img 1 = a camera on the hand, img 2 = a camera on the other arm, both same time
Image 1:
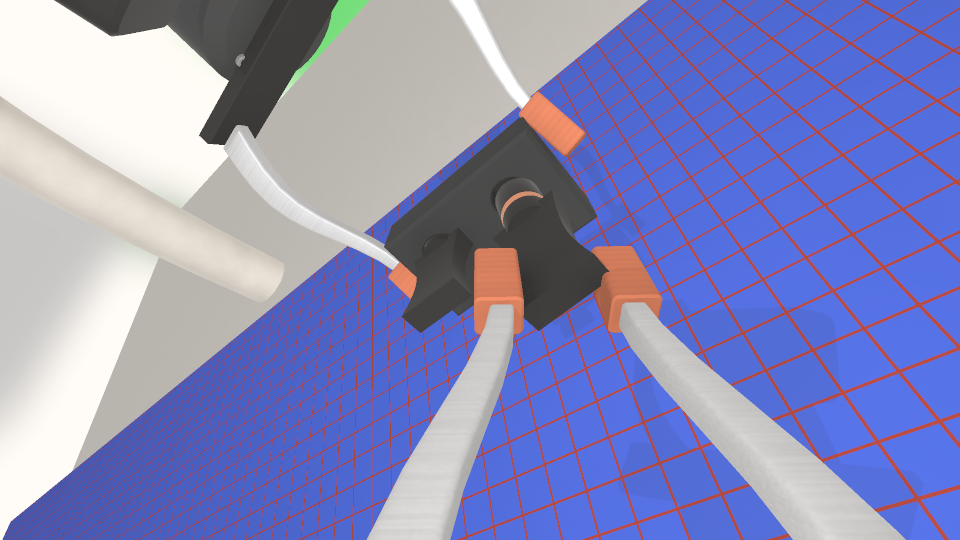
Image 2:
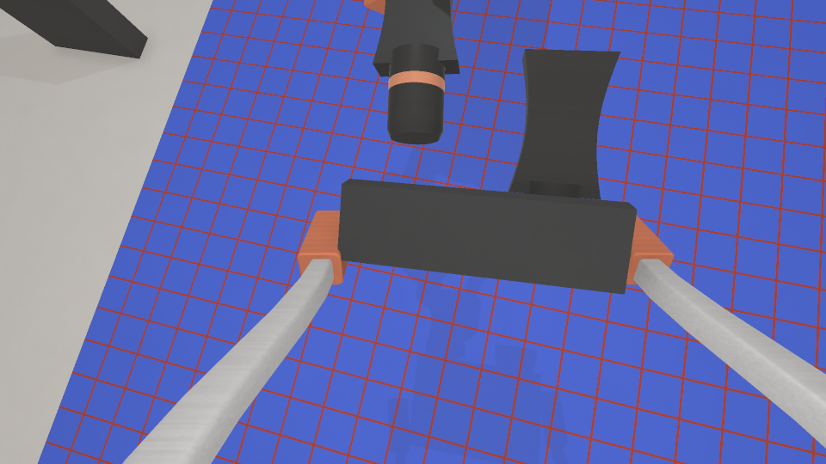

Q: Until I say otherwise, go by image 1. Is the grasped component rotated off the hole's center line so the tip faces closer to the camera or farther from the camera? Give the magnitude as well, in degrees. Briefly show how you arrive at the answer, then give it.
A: Tip at (516, 197)
50 mm back along its center line: (564, 292)
If it were straight, that would be at (532, 283)
The difference has a component of 15.6 px farther from the camera
At about 3.84 px/mm, that's 15.6 / 3.84 = 4.1 mm
Its tail end leans asin(4.1 / 50) = 5° that way, so its tip points closer to the camera
Answer: Closer, 5°
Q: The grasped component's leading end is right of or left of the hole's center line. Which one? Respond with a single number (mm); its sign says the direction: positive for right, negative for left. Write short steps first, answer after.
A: Tip at (516, 197), hole at (512, 198)
Gap along the axis ≈ 11.2 mm
Pushed straight in, it lands at (514, 184)
Its miss has a component of 3.9 px right
Scale that way ≈ 3.06 px/mm
Offset = 3.9 / 3.06 = 1.3 mm
Answer: 1.3
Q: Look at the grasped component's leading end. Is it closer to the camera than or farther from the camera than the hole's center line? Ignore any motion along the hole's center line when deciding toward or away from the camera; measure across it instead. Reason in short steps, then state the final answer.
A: Image 1: tip at (516, 197), hole at (512, 198)
Image 2: tip at (414, 138), hole at (426, 185)
Let g be the gap along the axis, d the offset away from image 1's camera, and s the offset to the right in image 1
s ≈ 1.3 mm
In image 1 it looks -0.2 mm out along the axis: 0.38 g + 0.93 d - 0.01 s = -0.2
In image 2 it looks 11.2 mm out along the axis: 1.0 g = 11.2
Solving: g = 11.2 mm, d = -4.8 mm
Answer: Closer
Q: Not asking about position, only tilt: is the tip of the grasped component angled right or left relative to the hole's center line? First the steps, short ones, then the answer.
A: Tip at (516, 197)
50 mm back along its center line: (564, 292)
If it were straight, that would be at (532, 283)
The difference has a component of 30.3 px right
At about 4.62 px/mm, that's 30.3 / 4.62 = 6.6 mm
Its tail end leans asin(6.6 / 50) = 8° that way, so its tip points left
Answer: Left
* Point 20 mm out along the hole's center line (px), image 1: (517, 224)
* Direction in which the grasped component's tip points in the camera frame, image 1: [-0.15, -0.54, 0.83]
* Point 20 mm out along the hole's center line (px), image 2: (433, 105)
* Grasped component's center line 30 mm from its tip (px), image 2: (418, 20)
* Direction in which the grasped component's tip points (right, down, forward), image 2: [-0.03, 1.00, -0.03]
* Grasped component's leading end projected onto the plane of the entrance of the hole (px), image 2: (411, 183)
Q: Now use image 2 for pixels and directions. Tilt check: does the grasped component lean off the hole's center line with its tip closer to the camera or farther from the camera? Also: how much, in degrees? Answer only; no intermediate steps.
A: Closer, 8°
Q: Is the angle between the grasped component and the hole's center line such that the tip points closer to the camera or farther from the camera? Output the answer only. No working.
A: Closer
